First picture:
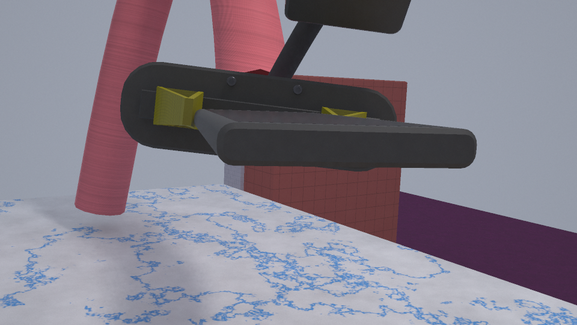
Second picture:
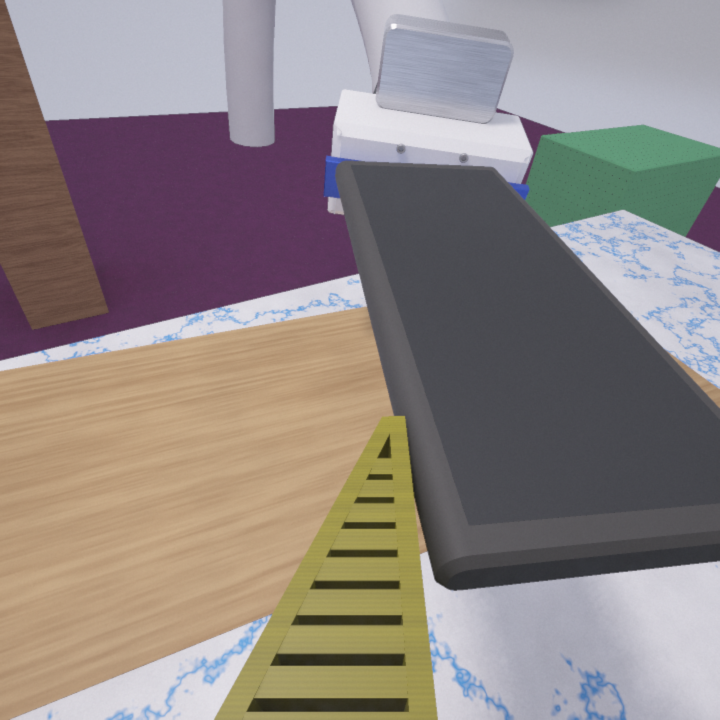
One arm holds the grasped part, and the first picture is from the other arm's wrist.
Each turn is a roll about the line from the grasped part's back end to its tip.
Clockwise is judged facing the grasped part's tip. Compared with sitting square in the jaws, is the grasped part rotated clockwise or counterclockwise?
Counterclockwise
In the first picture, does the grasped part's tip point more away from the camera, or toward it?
Toward
